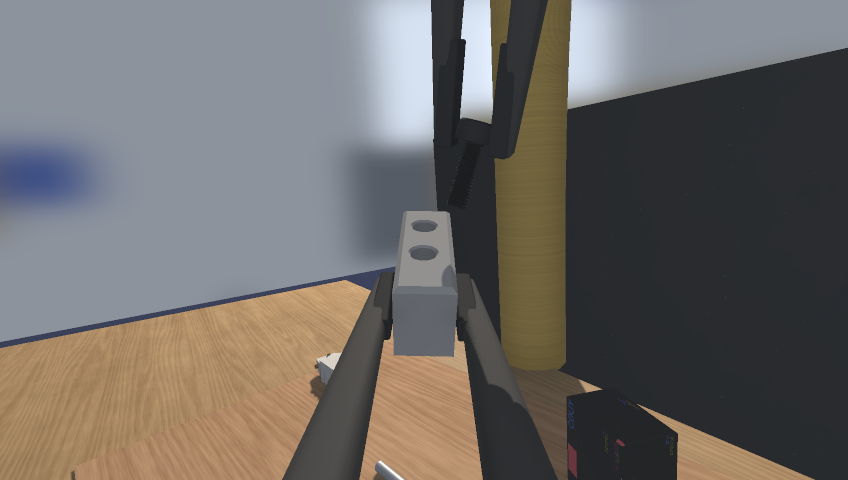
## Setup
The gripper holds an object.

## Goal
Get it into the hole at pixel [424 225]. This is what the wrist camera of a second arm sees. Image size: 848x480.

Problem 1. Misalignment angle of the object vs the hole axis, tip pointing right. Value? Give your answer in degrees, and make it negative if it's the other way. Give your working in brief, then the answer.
Tip at (456, 206)
30 mm back along its center line: (478, 128)
If it were straight, that would be at (460, 127)
The difference has a component of 19.3 px right
At about 2.81 px/mm, that's 19.3 / 2.81 = 6.9 mm
Its rear end leans asin(6.9 / 30) = 13° that way, so its tip points left
Final answer: -13
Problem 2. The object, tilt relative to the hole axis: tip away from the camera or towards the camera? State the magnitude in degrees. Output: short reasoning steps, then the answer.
If it were straight, the object would be seen about 66° from end-on
It's seen about 83° from end-on
Its rear end leans 83 - 66 = 17° away from the camera, so its tip points towards the camera
Final answer: 17° towards
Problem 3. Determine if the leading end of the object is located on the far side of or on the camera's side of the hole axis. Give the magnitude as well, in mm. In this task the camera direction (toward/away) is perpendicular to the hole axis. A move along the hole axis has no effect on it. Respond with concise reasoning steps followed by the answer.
Tip at (456, 206), hole at (424, 225)
Gap along the axis ≈ 10.4 mm
Pushed straight in, it lands at (454, 231)
Its miss has a component of 4.2 px towards the camera
Scale that way ≈ 1.13 px/mm
Offset = 4.2 / 1.13 = 3.7 mm
Final answer: 3.7 mm to the camera's side
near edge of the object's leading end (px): (457, 208)
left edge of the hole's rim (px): (412, 225)
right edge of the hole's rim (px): (435, 226)
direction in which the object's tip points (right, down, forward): [-0.26, 0.94, 0.22]
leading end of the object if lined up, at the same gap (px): (424, 201)
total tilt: 21°
